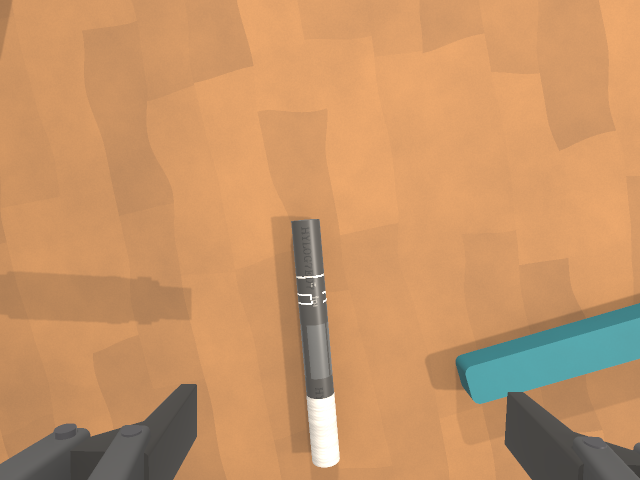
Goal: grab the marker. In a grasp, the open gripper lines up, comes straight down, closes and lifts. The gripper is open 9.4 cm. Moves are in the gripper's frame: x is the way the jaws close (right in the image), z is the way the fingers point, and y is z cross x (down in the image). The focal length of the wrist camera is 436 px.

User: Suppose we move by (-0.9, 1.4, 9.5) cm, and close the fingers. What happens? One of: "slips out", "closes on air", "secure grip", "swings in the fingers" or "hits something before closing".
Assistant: closes on air
